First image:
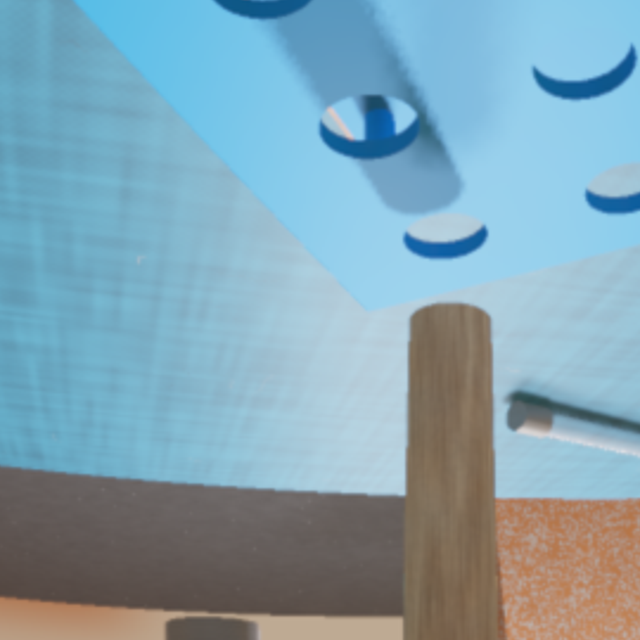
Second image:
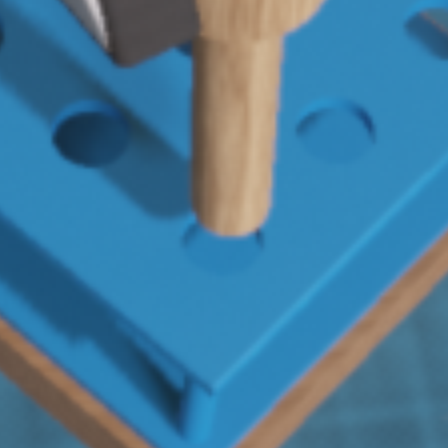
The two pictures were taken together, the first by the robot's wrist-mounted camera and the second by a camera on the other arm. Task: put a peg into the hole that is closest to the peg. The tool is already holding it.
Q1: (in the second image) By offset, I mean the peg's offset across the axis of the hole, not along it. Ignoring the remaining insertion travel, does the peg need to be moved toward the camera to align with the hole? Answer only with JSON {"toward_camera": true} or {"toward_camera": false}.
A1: {"toward_camera": false}
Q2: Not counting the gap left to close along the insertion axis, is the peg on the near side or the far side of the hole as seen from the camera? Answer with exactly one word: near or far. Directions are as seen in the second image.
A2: near
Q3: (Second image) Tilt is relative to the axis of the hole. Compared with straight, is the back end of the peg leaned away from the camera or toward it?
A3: Toward the camera
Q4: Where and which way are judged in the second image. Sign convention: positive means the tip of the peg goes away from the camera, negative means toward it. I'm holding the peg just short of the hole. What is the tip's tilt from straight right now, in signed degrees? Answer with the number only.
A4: 3
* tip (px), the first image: (450, 321)
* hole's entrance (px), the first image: (445, 237)
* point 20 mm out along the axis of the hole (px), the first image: (458, 381)
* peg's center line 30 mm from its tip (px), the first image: (450, 565)
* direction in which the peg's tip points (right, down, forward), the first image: [0.00, -0.85, 0.52]
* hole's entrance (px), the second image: (221, 239)
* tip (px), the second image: (230, 201)
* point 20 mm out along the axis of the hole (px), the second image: (235, 161)
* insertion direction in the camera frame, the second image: [-0.06, 0.42, 0.90]
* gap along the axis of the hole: 12 mm
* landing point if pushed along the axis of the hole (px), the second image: (222, 245)
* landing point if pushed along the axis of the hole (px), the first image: (443, 241)
